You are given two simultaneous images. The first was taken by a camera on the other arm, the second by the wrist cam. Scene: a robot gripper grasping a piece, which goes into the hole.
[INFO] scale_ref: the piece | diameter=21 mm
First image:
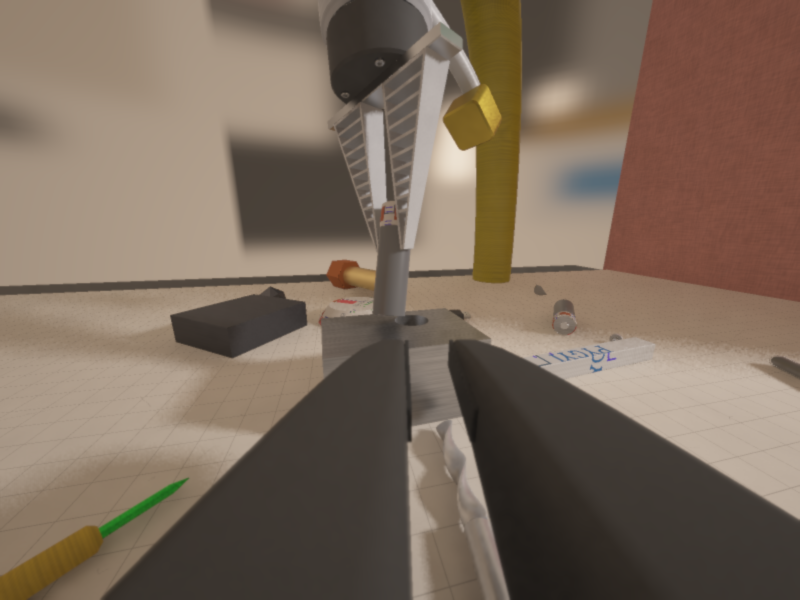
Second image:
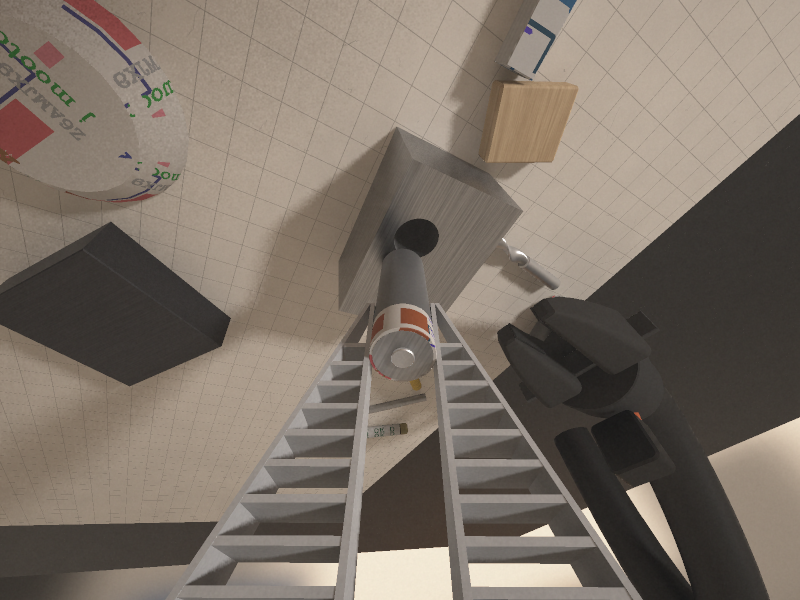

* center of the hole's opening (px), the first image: (411, 320)
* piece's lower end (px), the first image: (388, 315)
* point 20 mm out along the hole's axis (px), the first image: (412, 290)
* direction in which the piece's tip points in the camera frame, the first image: [-0.09, 1.00, -0.02]
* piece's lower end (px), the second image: (402, 268)
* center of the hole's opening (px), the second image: (416, 239)
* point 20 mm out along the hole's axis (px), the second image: (424, 263)
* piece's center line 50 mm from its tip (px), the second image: (402, 321)
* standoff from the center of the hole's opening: 4.4 mm
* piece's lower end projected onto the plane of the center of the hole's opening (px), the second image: (401, 263)
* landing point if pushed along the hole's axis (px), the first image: (388, 321)
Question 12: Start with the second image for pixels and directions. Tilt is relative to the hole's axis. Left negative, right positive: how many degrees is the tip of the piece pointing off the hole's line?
5°
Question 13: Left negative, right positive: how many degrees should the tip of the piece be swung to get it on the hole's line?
-5°
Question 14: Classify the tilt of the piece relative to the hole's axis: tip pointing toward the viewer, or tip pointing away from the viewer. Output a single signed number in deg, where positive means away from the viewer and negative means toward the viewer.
16
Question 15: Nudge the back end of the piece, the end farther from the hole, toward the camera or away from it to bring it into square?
Away from it
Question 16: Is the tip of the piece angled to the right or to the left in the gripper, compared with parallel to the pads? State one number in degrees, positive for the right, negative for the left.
0
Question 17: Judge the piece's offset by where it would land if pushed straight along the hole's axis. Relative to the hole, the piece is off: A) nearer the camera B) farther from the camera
B
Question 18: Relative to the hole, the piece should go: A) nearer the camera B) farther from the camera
A
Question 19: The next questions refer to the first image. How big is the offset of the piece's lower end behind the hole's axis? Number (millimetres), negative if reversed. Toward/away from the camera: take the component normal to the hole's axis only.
-3.5
